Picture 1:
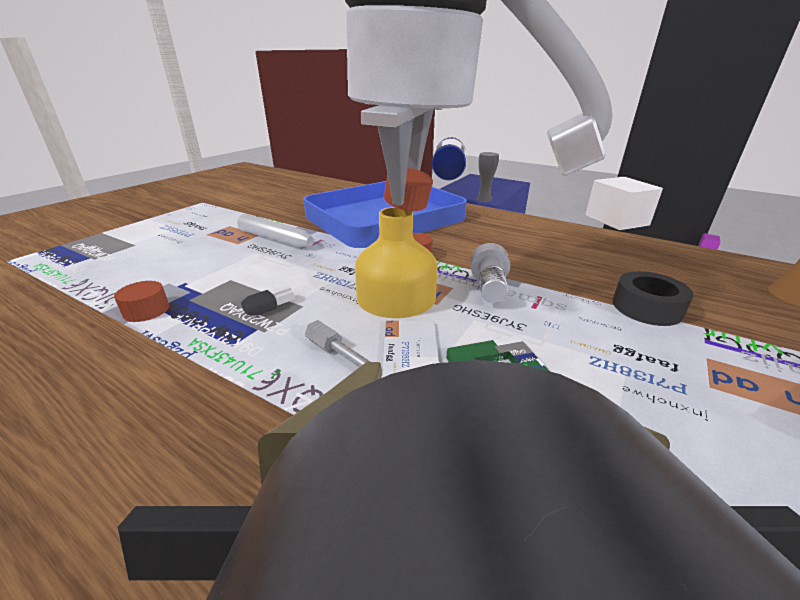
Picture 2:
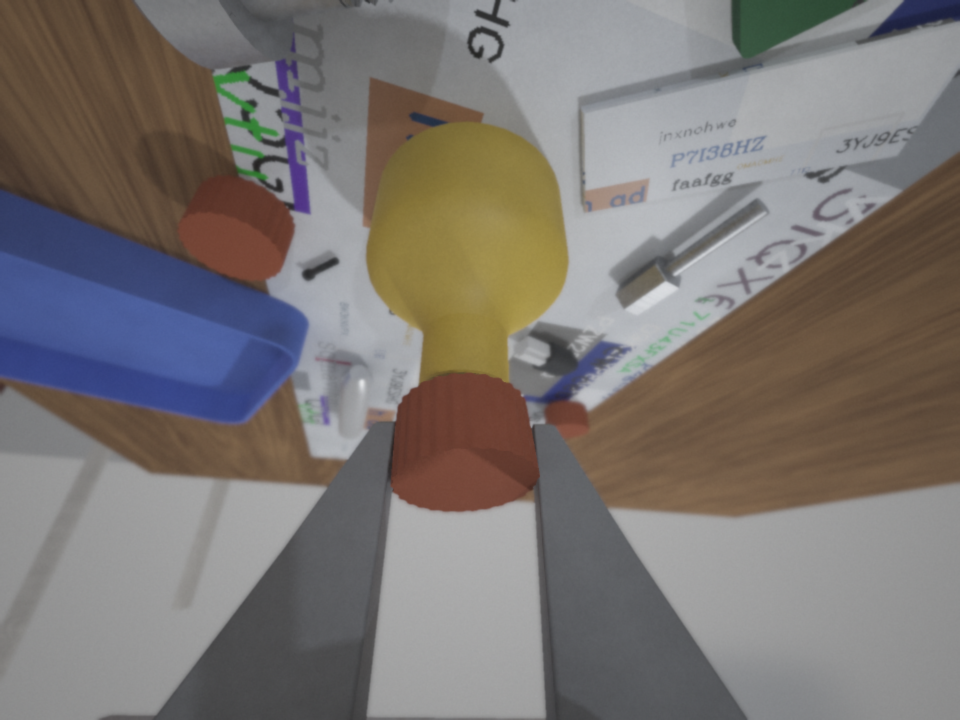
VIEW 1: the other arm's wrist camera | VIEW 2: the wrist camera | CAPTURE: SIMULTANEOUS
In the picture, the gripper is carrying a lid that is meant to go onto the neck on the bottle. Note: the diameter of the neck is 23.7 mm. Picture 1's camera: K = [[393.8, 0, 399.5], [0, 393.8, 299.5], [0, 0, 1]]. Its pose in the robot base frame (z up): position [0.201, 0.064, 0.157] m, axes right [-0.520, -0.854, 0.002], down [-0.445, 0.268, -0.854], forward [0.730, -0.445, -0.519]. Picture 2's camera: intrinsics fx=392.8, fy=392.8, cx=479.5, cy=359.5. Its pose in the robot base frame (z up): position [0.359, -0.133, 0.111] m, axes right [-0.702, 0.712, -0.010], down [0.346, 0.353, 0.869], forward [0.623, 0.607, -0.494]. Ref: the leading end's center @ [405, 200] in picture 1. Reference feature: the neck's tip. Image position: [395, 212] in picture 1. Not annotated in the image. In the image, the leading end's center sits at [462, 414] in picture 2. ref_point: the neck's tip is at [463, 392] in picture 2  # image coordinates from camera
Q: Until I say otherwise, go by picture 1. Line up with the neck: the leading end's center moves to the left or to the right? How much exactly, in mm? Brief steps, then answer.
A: Leading end at [405, 200], neck at [395, 212]
Gap along the axis ≈ 8.7 mm
Pushed straight on, it lands at [405, 213]
Its miss has a component of 9.5 px to the right
Scale that way ≈ 1.45 px/mm
Offset = 9.5 / 1.45 = 6.6 mm
=> Left, 6.6 mm

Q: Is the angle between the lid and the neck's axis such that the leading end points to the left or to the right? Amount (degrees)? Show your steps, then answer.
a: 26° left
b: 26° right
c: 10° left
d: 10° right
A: Leading end at [405, 200]
10 mm back along its center line: [408, 186]
If it were straight, that would be at [405, 185]
The difference has a component of 2.7 px to the right
At about 1.51 px/mm, that's 2.7 / 1.51 = 1.8 mm
Its tail end leans asin(1.8 / 10) = 10° that way, so its leading end points to the left
=> c

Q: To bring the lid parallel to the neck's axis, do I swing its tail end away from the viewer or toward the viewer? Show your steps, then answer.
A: If it were straight, the lid would be seen about 73° from end-on
It's seen about 66° from end-on
Its tail end leans 73 - 66 = 7° toward the viewer, so its leading end points away from the viewer
=> Away

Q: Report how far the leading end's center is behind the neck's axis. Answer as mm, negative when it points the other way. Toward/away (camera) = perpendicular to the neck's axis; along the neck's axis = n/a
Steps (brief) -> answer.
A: Picture 1: leading end at [405, 200], neck at [395, 212]
Picture 2: leading end at [462, 414], neck at [463, 392]
Let g be the gap along the axis, d the offset away from picture 1's camera, and s the offset to the right in picture 1
s ≈ 6.5 mm
In picture 1 it looks 7.6 mm out along the axis: 0.95 g + 0.32 d = 7.6
In picture 2 it looks -0.1 mm across the axis (right is positive): -0.96 d - 0.29 s = -0.1
Solving: g = 8.6 mm, d = -1.9 mm
=> -1.9
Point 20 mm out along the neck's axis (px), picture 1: [395, 183]
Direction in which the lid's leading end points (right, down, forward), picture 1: [-0.18, 0.76, 0.62]
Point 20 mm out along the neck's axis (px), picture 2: [461, 470]
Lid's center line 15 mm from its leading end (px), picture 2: [465, 474]
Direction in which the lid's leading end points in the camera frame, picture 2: [-0.07, -0.75, 0.66]
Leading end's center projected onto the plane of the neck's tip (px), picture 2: [463, 380]

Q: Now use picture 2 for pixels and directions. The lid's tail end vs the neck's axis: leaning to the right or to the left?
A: Right
